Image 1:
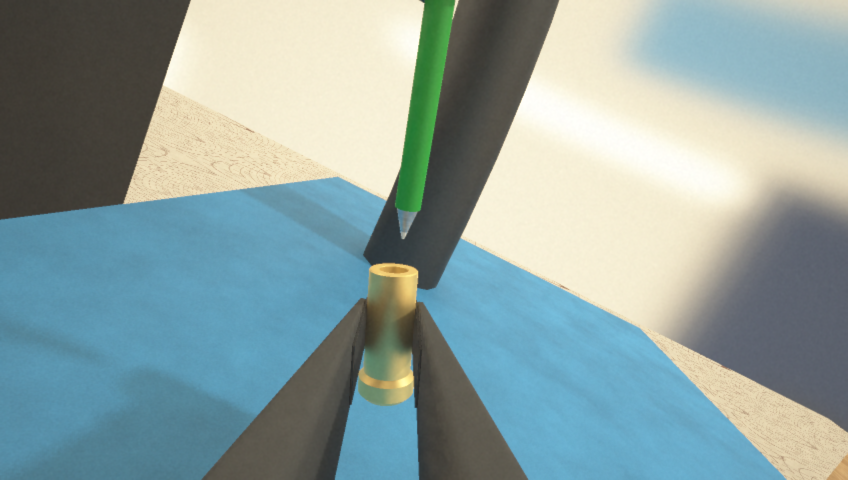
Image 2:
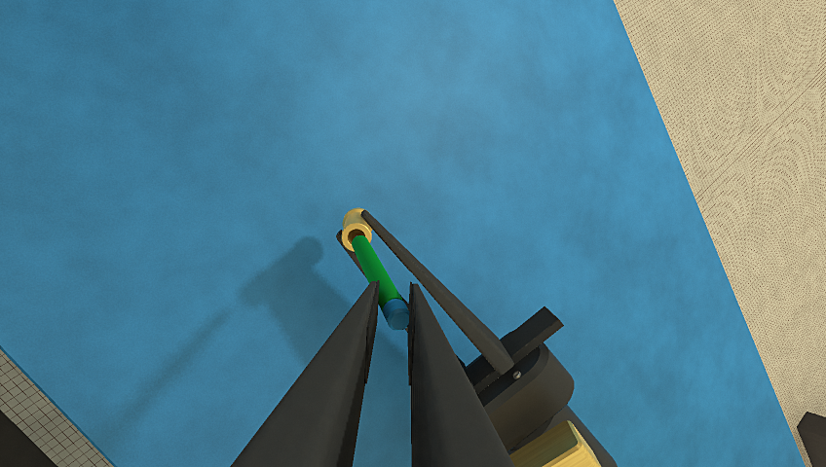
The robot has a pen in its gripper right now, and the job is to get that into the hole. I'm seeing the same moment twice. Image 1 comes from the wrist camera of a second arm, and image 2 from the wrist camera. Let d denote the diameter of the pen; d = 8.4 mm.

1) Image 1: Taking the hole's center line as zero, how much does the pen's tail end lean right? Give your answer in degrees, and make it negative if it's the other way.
4
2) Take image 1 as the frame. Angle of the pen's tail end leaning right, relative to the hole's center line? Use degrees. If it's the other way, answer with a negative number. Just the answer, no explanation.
4
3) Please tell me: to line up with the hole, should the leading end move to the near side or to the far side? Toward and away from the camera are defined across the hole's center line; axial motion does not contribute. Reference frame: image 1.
near side
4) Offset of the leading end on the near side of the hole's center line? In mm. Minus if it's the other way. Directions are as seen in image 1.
-2.1
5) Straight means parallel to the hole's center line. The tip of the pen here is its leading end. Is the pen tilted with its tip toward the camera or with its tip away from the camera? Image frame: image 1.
It's tilted 11° with its tip away from the camera.
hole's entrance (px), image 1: (393, 269)
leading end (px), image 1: (402, 238)
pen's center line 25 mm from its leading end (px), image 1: (414, 165)
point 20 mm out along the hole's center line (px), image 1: (398, 209)
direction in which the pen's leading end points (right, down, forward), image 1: [-0.16, 0.92, 0.36]
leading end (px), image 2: (356, 236)
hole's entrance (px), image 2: (356, 237)
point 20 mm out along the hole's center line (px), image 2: (355, 246)
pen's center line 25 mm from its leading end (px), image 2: (365, 253)
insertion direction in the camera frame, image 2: [-0.11, -0.21, 0.97]
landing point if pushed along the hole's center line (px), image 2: (357, 232)
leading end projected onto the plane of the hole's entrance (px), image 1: (400, 268)
